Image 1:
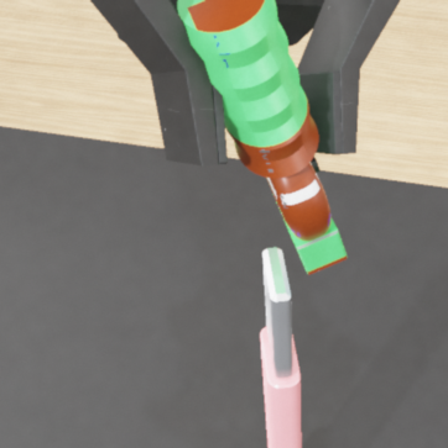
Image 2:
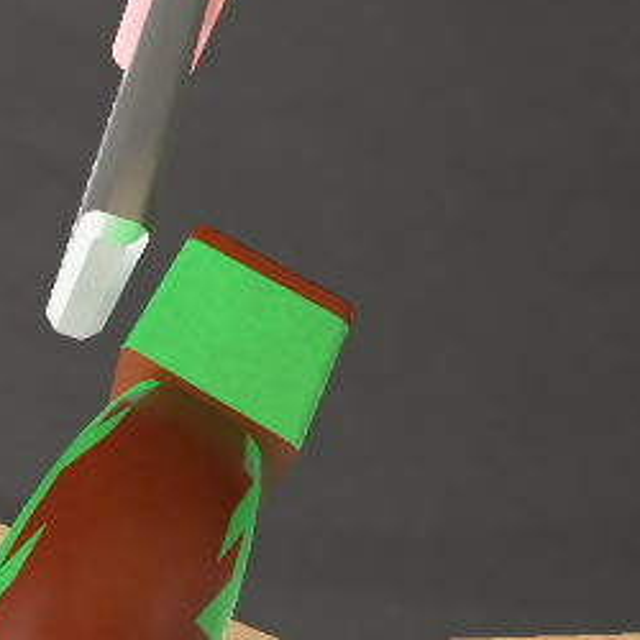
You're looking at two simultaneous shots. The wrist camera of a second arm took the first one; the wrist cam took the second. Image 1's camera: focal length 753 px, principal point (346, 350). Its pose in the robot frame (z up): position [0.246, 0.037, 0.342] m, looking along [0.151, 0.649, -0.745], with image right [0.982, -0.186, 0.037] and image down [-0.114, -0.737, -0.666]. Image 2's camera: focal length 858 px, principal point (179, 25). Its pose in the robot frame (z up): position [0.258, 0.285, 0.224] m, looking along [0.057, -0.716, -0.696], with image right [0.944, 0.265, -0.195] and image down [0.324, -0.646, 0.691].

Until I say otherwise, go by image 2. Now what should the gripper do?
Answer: Swing the gripped part's back end 17 degrees right, pivoting on its leading end. Twist it 7 degrees clockwise, as seen from its back end. Shift the gripped part 14 mm left and 6 mm away from the camera. Then slide it straight on.
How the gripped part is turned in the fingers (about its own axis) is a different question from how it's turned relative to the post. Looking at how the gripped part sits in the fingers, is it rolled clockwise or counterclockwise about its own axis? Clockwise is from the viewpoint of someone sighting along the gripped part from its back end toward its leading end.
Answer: clockwise
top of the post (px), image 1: (276, 270)
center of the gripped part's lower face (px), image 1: (313, 236)
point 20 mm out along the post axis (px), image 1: (274, 218)
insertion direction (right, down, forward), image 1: [-0.04, 0.67, 0.75]
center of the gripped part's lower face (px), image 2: (235, 351)
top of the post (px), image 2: (88, 293)
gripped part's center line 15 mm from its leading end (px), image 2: (150, 523)
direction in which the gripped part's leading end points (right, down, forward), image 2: [0.46, -0.58, 0.67]
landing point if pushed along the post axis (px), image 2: (244, 298)
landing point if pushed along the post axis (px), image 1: (313, 248)
